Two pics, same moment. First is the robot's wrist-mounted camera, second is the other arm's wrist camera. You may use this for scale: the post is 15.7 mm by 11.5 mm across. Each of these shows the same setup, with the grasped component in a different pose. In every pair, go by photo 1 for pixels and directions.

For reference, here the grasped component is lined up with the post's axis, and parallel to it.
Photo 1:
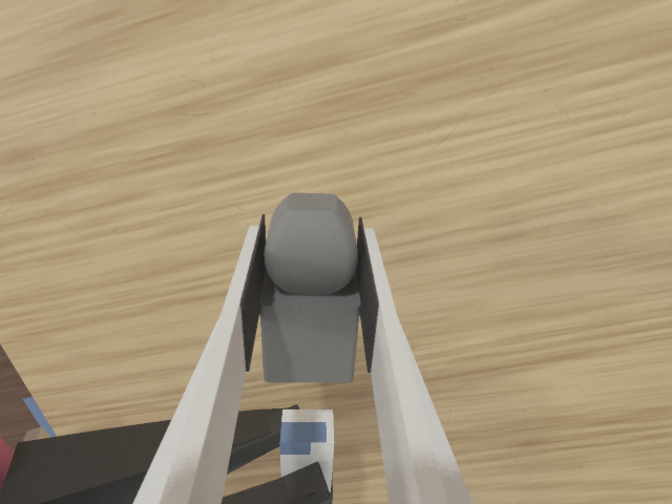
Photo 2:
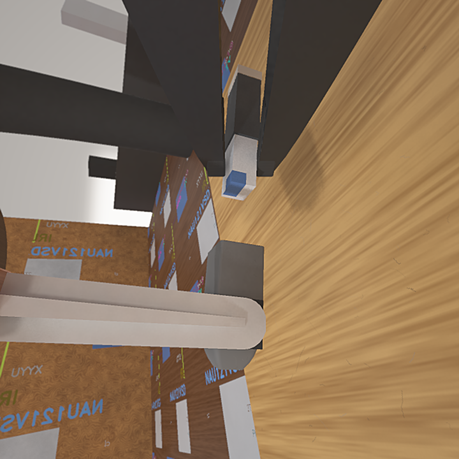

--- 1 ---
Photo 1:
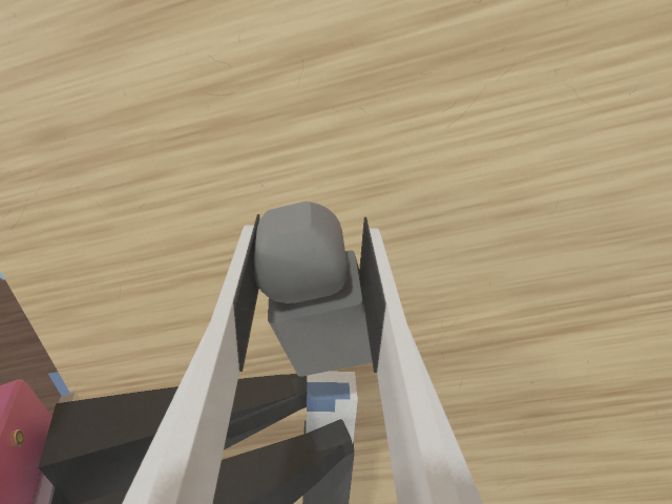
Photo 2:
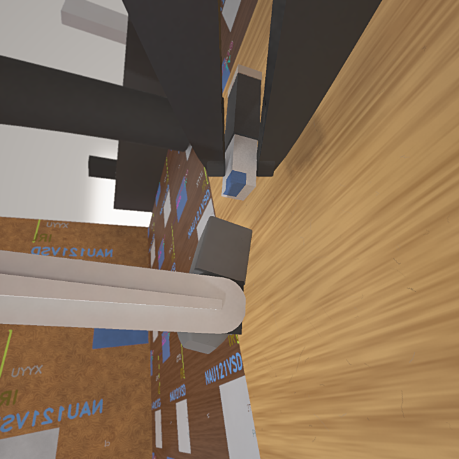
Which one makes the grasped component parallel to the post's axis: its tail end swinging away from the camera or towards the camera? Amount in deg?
13° away
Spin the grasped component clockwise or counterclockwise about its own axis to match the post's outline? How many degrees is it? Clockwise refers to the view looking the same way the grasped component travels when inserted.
1° clockwise
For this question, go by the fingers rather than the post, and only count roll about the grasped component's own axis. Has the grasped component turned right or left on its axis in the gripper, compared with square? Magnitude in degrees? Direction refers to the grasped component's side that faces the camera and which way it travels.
3° right
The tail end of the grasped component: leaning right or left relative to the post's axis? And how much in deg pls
15° left
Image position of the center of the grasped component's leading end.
(335, 341)
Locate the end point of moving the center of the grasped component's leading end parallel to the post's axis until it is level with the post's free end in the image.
(332, 398)

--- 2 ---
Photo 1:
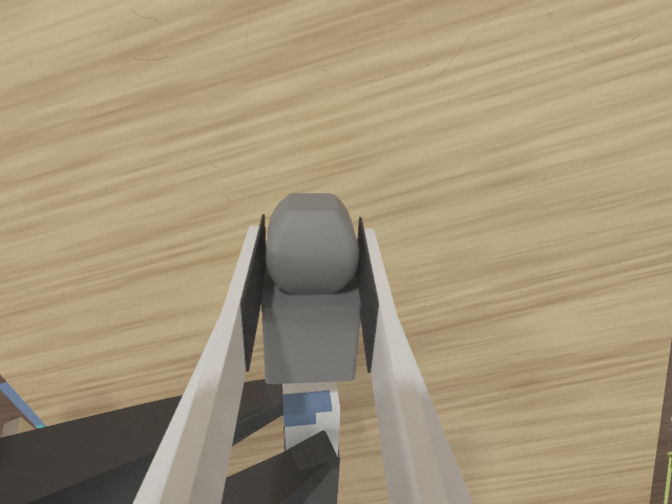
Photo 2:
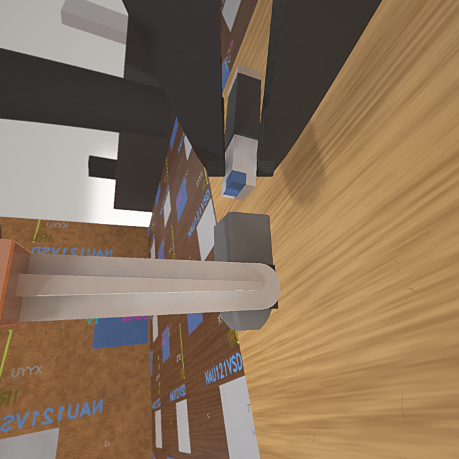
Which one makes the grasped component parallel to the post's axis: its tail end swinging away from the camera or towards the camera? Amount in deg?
7° towards
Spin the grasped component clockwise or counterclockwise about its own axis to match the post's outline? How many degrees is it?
2° counterclockwise
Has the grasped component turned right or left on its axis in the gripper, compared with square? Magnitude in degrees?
3° right
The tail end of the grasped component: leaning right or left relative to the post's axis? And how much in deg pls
1° right
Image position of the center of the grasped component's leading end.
(309, 356)
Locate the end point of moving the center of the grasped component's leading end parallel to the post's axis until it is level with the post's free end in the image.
(309, 389)

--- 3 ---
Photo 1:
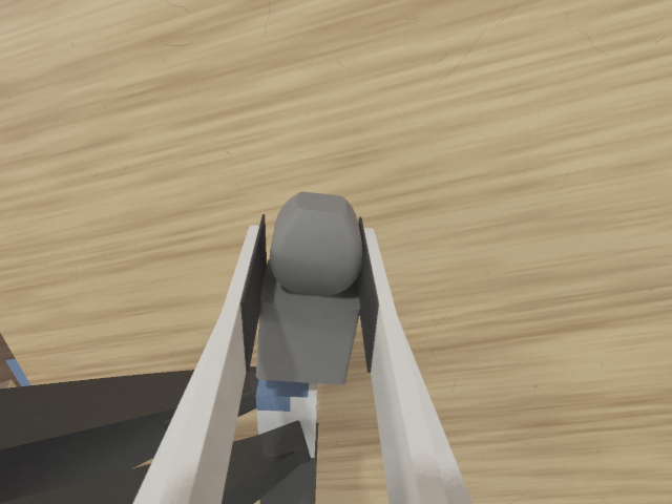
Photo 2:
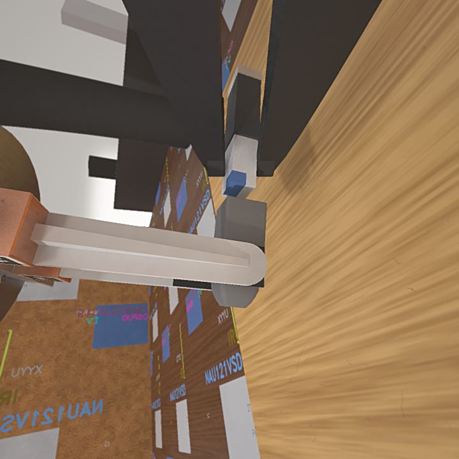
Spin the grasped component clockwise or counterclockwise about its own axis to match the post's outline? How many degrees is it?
2° clockwise
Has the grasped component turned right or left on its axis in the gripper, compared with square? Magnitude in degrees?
0°
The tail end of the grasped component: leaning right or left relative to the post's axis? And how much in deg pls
5° right
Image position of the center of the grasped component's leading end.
(302, 356)
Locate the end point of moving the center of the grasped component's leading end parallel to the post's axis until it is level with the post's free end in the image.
(301, 372)

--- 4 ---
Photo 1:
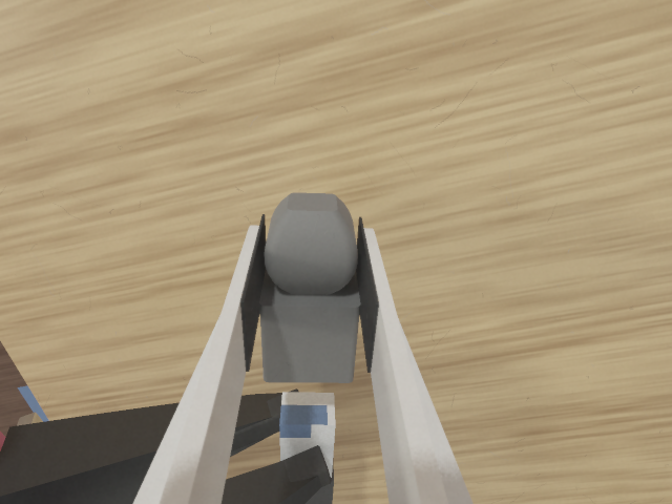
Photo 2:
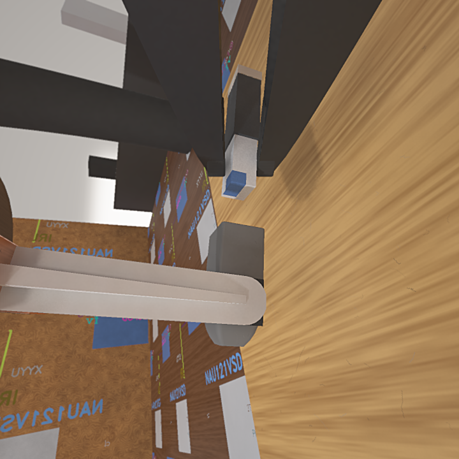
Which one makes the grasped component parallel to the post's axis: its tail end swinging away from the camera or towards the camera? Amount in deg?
0°
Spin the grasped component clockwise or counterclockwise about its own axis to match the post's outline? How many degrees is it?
0°
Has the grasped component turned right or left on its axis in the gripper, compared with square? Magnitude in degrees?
0°
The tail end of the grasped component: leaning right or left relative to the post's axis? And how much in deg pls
0°
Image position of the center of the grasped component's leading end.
(309, 356)
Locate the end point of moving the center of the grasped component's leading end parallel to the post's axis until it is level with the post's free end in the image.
(307, 408)

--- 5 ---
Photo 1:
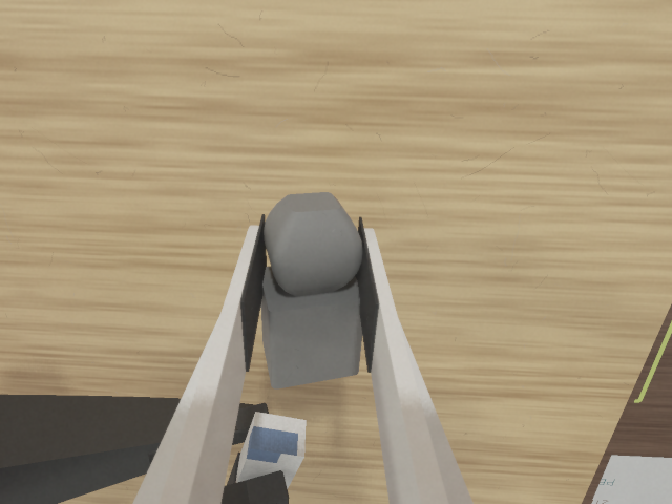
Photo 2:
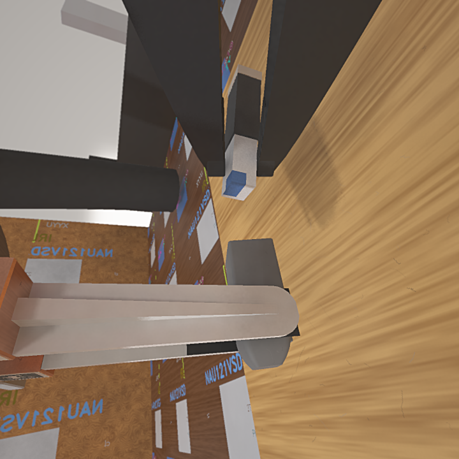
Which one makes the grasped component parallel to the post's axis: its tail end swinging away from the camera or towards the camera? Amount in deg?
1° towards
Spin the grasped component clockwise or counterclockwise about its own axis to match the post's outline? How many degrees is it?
14° clockwise
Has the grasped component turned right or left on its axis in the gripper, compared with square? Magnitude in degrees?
14° right
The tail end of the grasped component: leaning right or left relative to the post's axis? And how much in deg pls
16° left
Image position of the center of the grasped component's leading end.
(309, 356)
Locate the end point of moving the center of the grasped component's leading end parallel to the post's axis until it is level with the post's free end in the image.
(284, 414)
